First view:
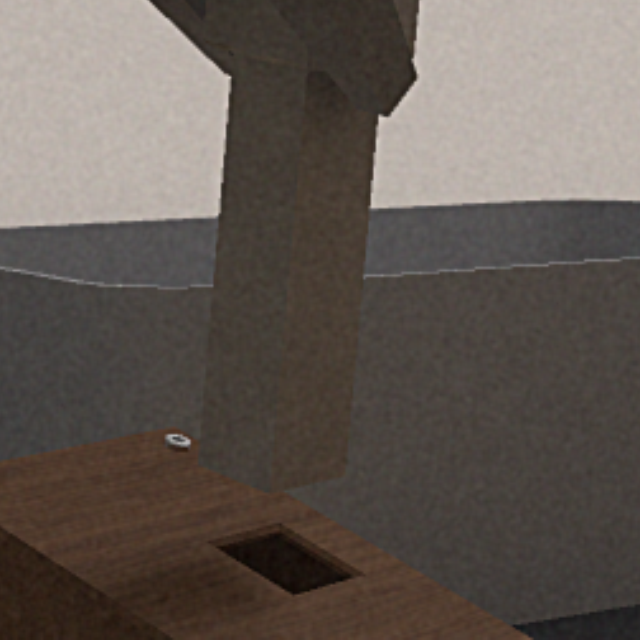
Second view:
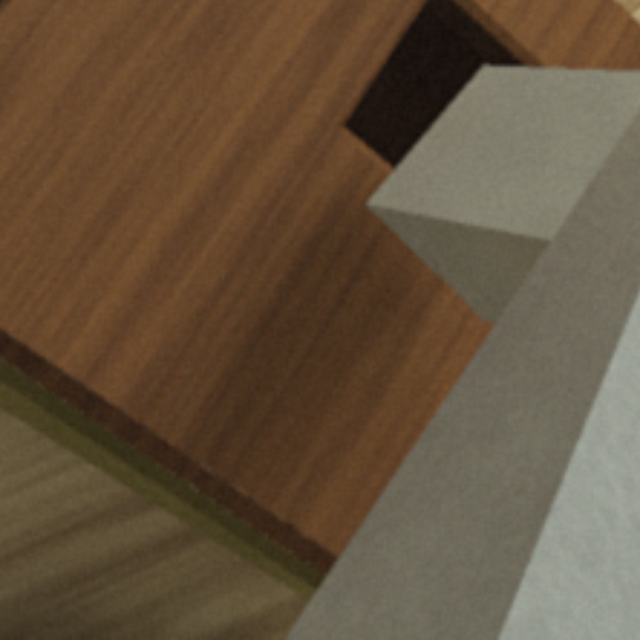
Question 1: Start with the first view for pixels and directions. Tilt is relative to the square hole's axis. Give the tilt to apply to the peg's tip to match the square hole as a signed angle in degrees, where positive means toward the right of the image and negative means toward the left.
-11°

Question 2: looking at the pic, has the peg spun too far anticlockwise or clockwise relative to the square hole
clockwise

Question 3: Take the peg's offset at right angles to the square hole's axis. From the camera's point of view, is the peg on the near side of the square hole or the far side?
The near side.

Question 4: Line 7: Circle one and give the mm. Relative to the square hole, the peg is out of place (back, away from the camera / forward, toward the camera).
Forward, toward the camera, 6.0 mm

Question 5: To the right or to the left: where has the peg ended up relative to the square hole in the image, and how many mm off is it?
To the left, 5.6 mm

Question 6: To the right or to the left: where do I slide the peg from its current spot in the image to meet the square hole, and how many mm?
To the right, 5.6 mm

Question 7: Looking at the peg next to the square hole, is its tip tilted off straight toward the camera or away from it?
Its tip is tilted off toward the camera.
